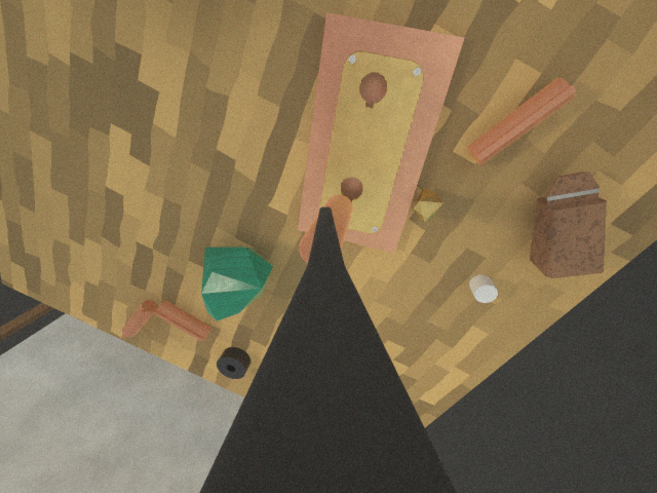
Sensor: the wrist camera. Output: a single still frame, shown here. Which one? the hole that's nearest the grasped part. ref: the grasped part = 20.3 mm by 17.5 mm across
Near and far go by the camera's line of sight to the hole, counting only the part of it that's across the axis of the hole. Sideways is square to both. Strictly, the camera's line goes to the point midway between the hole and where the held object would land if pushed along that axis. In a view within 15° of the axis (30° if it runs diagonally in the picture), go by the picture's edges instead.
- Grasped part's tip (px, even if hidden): [339, 208]
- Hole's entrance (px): [351, 188]
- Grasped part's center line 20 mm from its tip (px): [334, 218]
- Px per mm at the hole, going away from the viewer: 1.3
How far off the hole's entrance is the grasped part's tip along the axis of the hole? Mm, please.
Can't tell exactly at this size: probably 38 to 62 mm. A closer look would help.
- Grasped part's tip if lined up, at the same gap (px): [343, 209]
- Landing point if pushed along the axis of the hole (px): [348, 187]
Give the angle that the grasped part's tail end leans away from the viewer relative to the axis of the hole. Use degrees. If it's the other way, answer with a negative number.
-2.3
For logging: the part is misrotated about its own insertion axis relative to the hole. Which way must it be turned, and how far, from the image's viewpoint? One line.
counterclockwise 6.3 degrees
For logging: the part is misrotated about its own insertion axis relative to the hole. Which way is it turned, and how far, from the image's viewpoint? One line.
clockwise 6.3 degrees
